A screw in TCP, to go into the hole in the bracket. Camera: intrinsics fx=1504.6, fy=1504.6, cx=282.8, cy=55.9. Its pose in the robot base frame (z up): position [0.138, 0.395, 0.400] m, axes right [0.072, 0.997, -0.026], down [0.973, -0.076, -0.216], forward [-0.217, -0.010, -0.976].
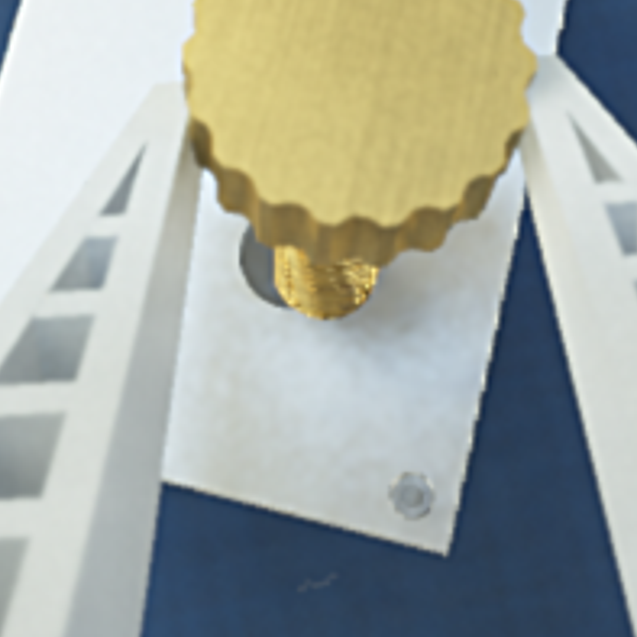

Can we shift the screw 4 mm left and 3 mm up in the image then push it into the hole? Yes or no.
No. Swing the screw's top 3 degrees left and 13 degrees down in the image, pivoting on its tip. Then make that move, and push it straight in.
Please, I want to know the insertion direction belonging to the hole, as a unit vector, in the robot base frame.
[0.00, 0.00, -1.00]
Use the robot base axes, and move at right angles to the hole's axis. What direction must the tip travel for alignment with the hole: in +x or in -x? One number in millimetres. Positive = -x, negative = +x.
3
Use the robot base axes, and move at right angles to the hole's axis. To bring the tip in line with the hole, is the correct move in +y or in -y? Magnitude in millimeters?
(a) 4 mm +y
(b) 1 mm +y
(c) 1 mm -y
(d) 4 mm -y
d
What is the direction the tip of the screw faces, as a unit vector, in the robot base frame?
[0.22, -0.06, -0.97]
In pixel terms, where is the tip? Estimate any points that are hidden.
[325, 272]
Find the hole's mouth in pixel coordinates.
[292, 254]
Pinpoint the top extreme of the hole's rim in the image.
[292, 201]
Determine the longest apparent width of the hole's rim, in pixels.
108 px
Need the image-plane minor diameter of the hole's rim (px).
106 px
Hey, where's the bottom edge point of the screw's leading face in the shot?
[326, 320]
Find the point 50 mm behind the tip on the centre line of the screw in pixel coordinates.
[352, 98]
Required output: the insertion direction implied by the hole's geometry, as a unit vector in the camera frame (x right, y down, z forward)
[0.03, 0.22, 0.98]
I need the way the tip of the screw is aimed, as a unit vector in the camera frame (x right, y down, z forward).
[-0.02, 0.43, 0.90]
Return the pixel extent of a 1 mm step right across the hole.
8.3
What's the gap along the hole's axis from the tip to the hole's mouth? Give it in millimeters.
Unclear when looking along the axis: roughly 0 to 16 mm. A side view would help.
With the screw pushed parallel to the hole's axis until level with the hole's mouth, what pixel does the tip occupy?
[325, 275]
